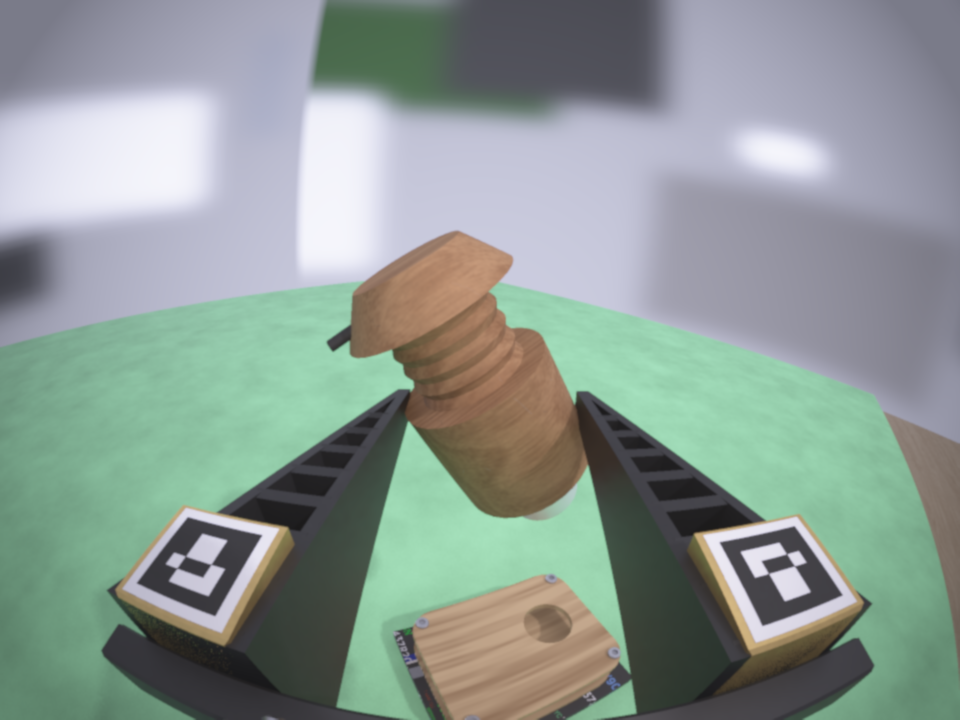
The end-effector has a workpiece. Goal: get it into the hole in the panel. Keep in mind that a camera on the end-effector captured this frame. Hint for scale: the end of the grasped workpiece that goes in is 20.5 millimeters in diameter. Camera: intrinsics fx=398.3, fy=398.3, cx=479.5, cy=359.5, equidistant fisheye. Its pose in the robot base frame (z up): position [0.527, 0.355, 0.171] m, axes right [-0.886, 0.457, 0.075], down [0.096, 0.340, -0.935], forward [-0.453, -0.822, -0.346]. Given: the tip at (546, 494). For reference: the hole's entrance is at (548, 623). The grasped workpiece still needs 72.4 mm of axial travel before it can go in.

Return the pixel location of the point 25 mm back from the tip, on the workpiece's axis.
(511, 438)
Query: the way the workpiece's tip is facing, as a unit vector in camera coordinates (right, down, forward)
[0.46, 0.79, 0.41]
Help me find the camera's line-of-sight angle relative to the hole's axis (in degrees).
34.2
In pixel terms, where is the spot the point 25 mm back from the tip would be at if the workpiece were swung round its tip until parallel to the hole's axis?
(560, 423)
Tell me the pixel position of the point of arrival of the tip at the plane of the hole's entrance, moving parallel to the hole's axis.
(515, 622)
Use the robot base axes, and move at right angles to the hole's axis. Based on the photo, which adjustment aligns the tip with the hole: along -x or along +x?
-x
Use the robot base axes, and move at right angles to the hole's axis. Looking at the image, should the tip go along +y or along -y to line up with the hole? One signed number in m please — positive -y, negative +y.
-0.0070
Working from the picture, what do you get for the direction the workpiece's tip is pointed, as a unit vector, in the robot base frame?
[-0.52, 0.14, -0.84]
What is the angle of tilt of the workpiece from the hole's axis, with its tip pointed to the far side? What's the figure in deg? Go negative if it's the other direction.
18.4
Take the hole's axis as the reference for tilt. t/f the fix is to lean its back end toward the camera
false
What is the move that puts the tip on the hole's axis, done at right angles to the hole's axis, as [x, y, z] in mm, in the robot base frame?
[-12.0, 7.0, 0.0]
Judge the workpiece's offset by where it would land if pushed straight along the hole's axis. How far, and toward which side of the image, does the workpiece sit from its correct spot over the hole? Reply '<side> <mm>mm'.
left 13.3mm
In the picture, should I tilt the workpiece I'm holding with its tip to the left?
Yes
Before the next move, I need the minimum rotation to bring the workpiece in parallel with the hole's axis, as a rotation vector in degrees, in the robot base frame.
[-9, -31, 0]
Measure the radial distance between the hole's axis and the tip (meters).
0.0139
